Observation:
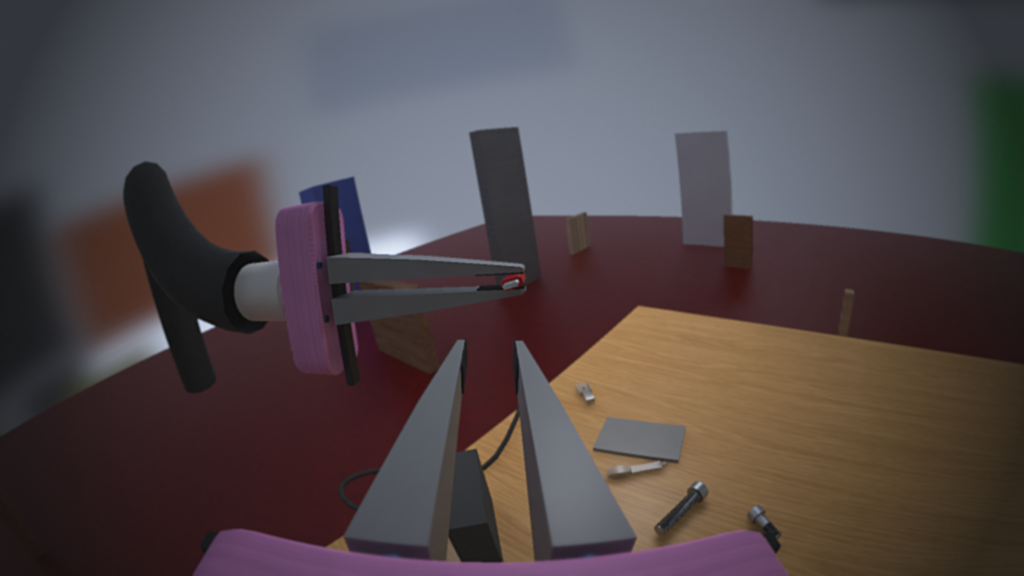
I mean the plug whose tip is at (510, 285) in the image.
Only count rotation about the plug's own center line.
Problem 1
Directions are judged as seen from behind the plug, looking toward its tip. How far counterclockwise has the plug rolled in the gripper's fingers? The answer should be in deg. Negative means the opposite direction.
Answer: -14
